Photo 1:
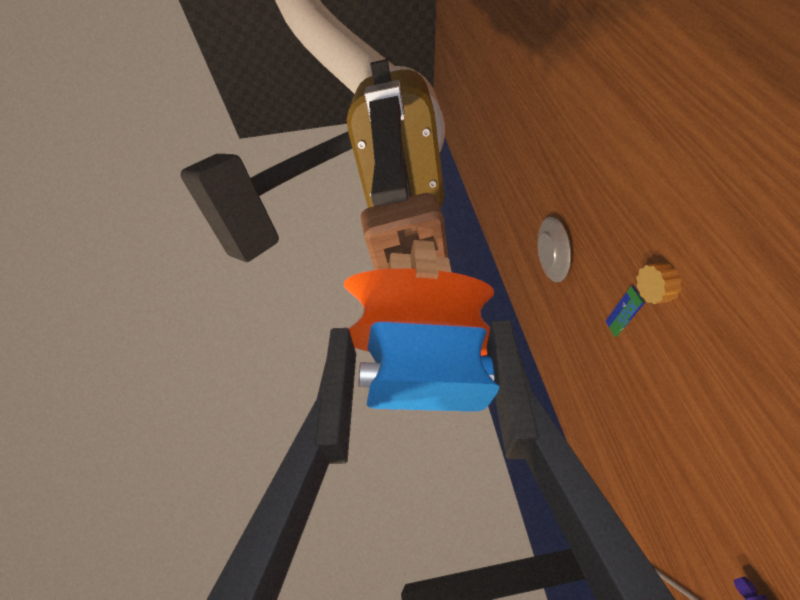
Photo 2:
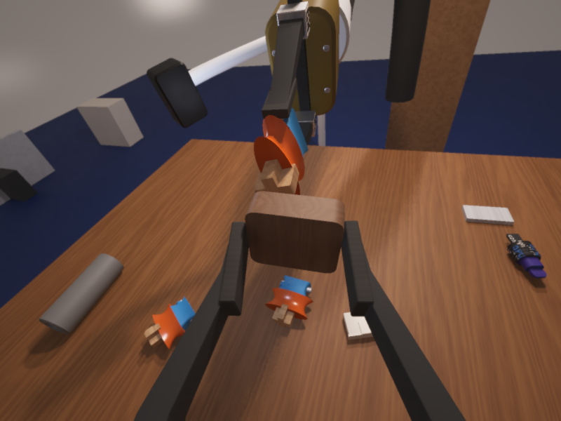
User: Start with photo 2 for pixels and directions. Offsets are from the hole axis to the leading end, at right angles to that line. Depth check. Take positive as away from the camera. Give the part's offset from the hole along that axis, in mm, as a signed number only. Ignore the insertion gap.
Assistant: +3

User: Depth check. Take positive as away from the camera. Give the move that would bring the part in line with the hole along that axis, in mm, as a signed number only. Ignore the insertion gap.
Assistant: -3

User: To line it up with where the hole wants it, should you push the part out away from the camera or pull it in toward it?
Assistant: Pull in

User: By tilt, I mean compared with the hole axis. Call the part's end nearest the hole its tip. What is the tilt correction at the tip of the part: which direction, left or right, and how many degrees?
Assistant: Left, 3°

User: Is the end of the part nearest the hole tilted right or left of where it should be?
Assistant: right

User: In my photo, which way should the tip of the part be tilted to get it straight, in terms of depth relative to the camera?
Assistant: Toward the camera

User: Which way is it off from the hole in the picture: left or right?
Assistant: Left

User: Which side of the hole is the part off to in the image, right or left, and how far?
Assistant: Left, 11 mm

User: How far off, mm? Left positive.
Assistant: 11 mm
